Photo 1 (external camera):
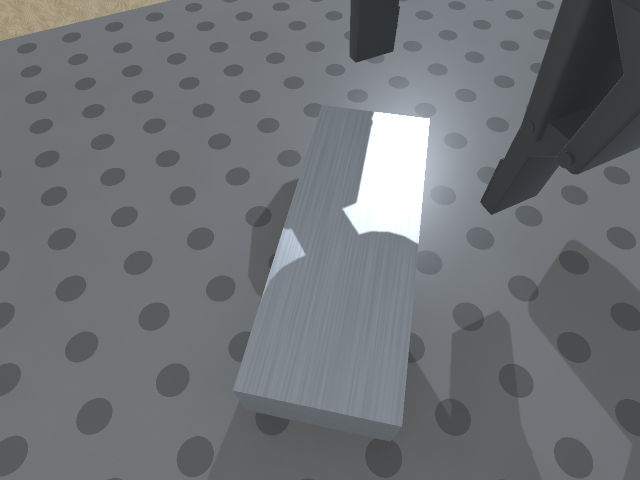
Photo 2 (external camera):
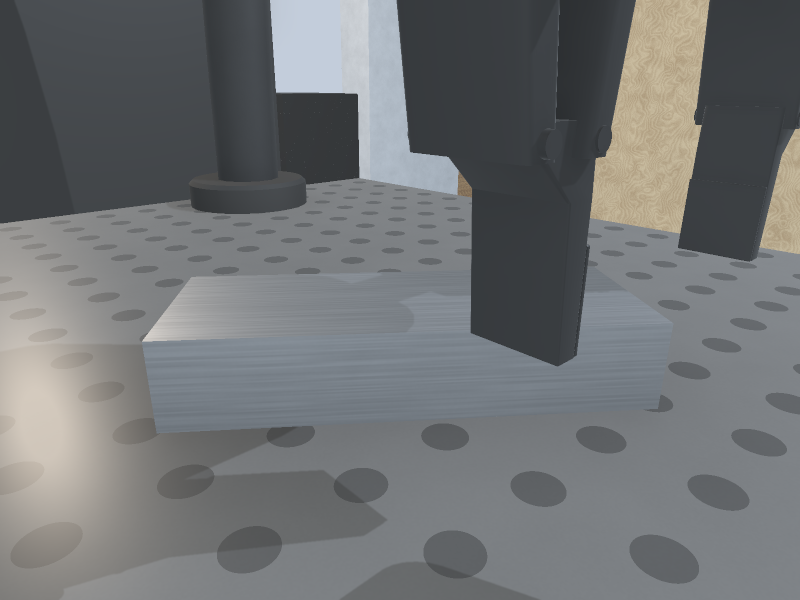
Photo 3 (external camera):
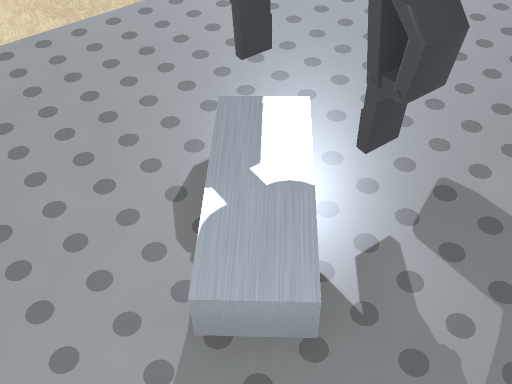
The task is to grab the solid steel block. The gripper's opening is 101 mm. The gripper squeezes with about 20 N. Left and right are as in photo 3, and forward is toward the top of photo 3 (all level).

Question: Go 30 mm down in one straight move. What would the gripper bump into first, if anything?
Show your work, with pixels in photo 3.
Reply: Path of the gripper's tip: [309, 92] to [306, 134]
Height above the table: 37 mm to 7 mm
Nothing is in the way.
Answer: Nothing
